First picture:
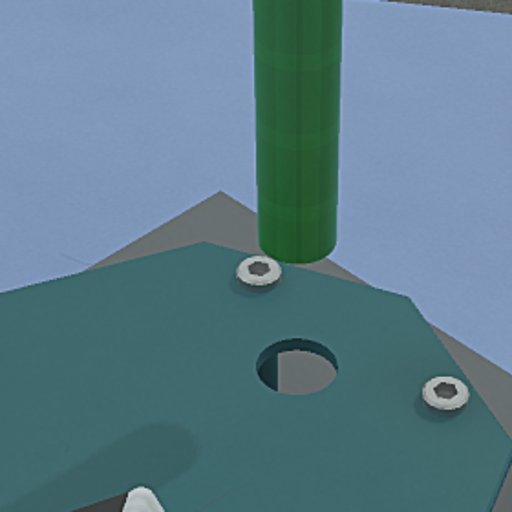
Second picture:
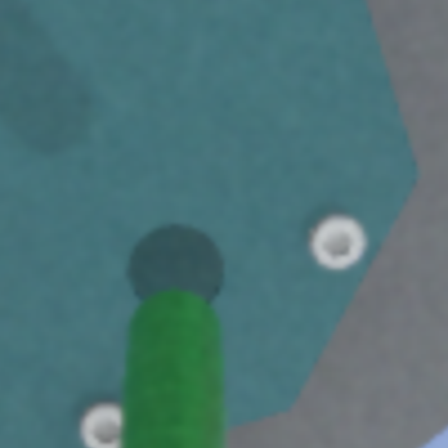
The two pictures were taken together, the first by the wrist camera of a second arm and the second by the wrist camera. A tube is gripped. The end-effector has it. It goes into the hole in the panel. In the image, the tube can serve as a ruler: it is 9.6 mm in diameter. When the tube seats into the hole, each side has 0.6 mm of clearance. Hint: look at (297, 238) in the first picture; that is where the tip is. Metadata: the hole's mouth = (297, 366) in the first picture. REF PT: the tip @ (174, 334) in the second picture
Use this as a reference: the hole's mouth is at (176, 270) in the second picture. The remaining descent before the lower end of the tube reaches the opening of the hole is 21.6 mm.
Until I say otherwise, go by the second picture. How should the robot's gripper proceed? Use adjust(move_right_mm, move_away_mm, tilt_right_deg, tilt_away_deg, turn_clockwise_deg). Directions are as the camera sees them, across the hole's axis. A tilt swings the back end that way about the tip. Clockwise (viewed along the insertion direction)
adjust(0.0, 0.0, 0, 0, 0)
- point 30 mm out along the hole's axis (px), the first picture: (297, 183)
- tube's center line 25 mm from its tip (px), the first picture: (297, 62)
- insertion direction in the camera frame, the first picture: [-0.07, 0.70, 0.71]
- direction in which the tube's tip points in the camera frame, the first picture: [-0.07, 0.70, 0.71]
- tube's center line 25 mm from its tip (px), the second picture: (173, 424)
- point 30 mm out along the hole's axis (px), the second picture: (174, 362)
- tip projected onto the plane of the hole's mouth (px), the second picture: (176, 270)
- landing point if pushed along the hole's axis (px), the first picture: (297, 366)
